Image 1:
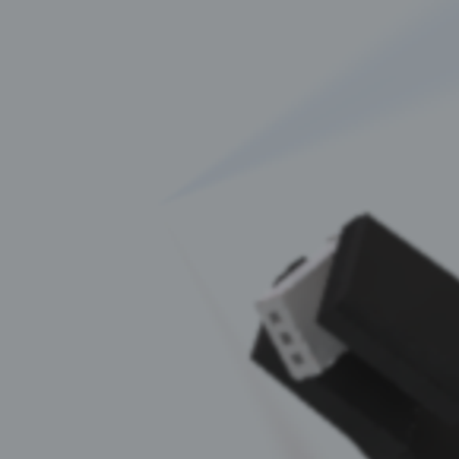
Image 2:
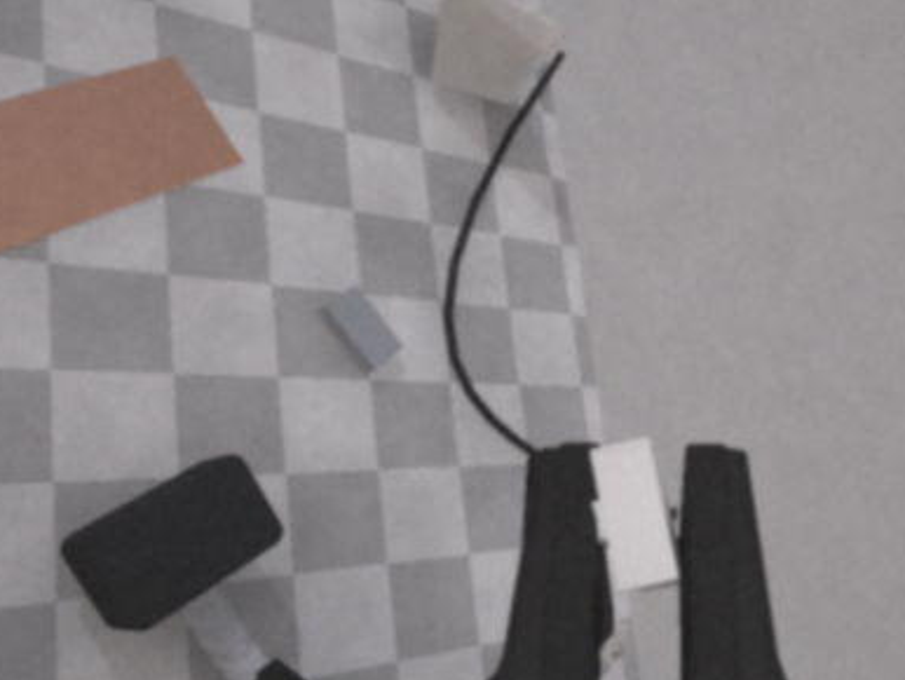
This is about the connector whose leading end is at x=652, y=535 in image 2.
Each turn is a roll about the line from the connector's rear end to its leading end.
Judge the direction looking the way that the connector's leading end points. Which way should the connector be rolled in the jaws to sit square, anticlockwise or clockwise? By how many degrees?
clockwise, 12°
